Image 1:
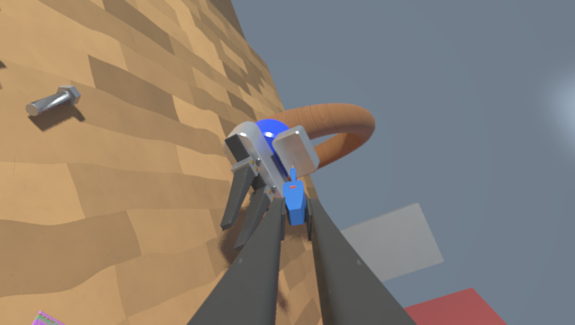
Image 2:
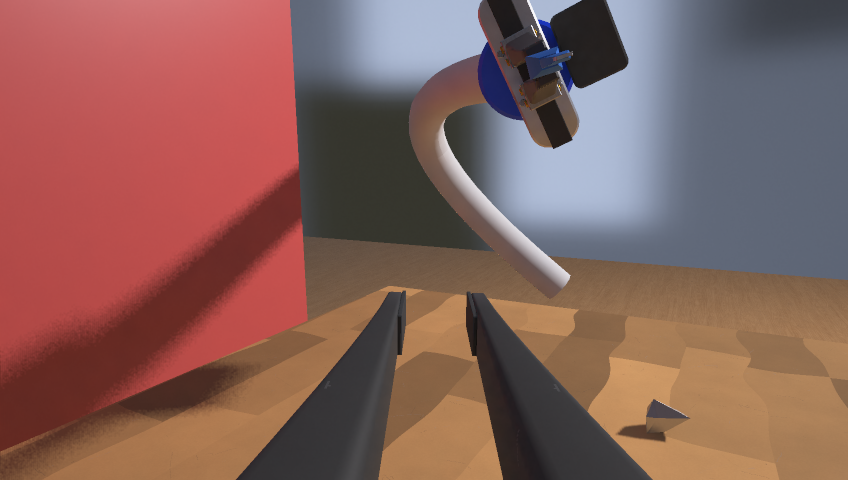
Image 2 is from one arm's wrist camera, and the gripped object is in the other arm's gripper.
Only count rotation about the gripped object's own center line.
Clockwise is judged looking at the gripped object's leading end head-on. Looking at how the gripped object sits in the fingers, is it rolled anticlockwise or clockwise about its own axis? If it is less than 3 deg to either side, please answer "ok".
Clockwise
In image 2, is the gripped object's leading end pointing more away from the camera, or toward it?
Toward
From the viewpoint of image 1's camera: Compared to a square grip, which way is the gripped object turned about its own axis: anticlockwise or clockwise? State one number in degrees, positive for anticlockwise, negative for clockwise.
10
